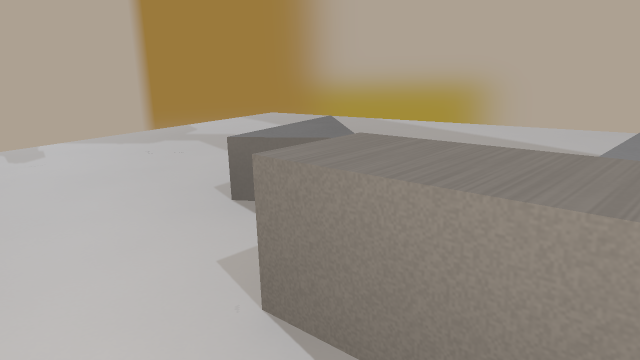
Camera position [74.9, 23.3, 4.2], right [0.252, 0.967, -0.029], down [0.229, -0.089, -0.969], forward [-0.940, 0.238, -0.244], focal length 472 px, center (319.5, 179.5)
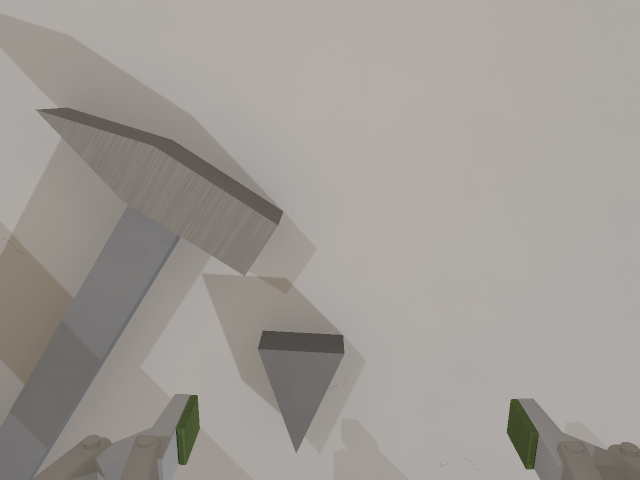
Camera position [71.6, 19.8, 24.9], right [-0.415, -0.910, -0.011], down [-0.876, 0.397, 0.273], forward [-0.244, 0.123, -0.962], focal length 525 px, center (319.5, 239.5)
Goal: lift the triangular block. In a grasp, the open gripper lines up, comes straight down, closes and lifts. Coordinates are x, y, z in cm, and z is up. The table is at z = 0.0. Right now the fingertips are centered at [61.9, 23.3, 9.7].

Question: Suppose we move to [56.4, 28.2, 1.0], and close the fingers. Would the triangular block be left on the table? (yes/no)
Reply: no
